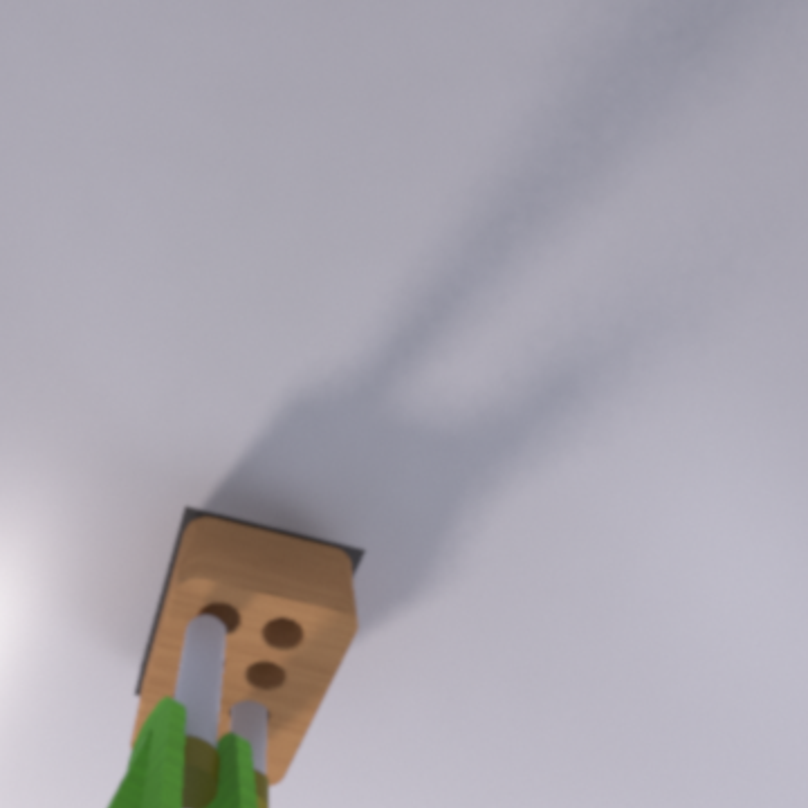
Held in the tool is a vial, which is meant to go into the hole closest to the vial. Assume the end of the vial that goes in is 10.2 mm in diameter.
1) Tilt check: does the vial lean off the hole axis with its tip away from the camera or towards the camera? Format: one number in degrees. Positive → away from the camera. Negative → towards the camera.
10
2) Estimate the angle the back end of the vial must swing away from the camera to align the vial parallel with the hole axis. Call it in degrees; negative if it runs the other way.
10
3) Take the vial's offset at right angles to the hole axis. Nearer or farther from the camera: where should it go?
nearer
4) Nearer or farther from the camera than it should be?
farther
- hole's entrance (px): (219, 619)
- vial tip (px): (206, 630)
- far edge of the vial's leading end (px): (204, 644)
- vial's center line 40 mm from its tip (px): (190, 749)
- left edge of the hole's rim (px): (198, 616)
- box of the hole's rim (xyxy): [198, 603, 241, 634]
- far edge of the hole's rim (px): (218, 634)
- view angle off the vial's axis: 36°
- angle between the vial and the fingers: 6°
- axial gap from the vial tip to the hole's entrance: 2.2 mm
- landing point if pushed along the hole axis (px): (207, 623)
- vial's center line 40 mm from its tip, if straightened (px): (188, 772)
